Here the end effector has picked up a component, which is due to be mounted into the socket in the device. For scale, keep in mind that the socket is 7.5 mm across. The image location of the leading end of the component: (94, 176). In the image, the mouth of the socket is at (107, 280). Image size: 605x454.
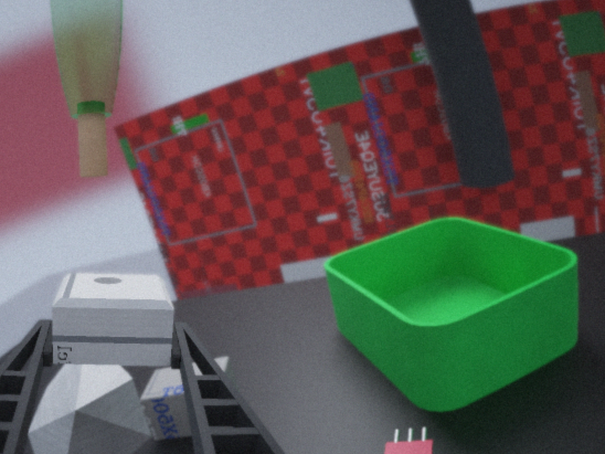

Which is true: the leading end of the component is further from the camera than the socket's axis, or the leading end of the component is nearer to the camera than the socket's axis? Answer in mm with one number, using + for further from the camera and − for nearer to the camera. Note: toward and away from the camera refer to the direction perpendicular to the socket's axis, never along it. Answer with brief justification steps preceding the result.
Tip at (94, 176), socket at (107, 280)
Gap along the axis ≈ 27.9 mm
Pushed straight in, it lands at (92, 289)
Its miss has a component of 9.1 px nearer to the camera
Scale that way ≈ 1.02 px/mm
Offset = 9.1 / 1.02 = 8.9 mm
Answer: -8.9
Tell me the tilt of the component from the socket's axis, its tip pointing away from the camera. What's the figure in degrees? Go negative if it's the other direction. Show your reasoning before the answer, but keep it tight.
Tip at (94, 176)
30 mm back along its center line: (88, 56)
If it were straight, that would be at (96, 52)
The difference has a component of 2.8 px further from the camera
At about 0.81 px/mm, that's 2.8 / 0.81 = 3.5 mm
Its rear end leans asin(3.5 / 30) = 7° that way, so its tip points nearer to the camera
Answer: -7
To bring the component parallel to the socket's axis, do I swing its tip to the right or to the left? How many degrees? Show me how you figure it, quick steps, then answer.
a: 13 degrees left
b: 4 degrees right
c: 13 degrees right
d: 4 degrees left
Tip at (94, 176)
30 mm back along its center line: (88, 56)
If it were straight, that would be at (96, 52)
The difference has a component of 8.1 px to the left
At about 4.22 px/mm, that's 8.1 / 4.22 = 1.9 mm
Its rear end leans asin(1.9 / 30) = 4° that way, so its tip points to the right
Answer: d
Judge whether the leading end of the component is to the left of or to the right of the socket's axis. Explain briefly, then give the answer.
Tip at (94, 176), socket at (107, 280)
Gap along the axis ≈ 27.9 mm
Pushed straight in, it lands at (92, 289)
Its miss has a component of 15.0 px to the left
Scale that way ≈ 3.88 px/mm
Offset = 15.0 / 3.88 = 3.9 mm
Answer: Left
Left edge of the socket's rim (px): (93, 280)
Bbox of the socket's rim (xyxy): [93, 277, 121, 284]
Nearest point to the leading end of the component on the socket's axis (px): (109, 175)
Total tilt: 8 degrees
